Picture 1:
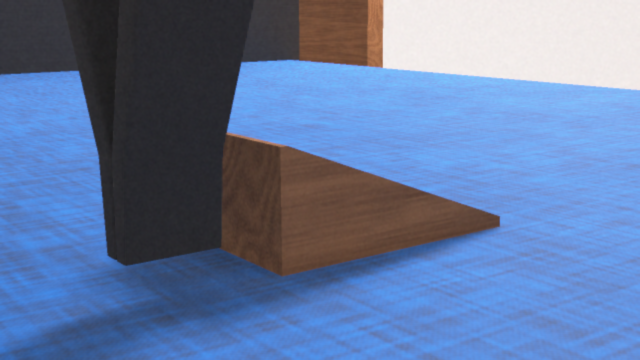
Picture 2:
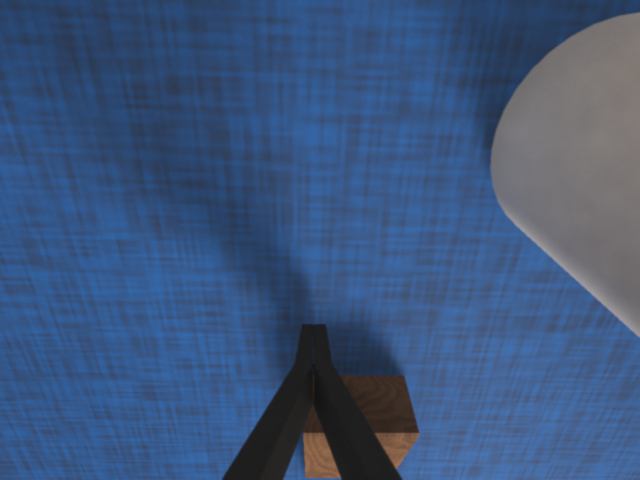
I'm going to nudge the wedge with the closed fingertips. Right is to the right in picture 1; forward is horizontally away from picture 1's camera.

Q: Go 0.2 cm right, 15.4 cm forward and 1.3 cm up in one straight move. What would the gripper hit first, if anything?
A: The wedge
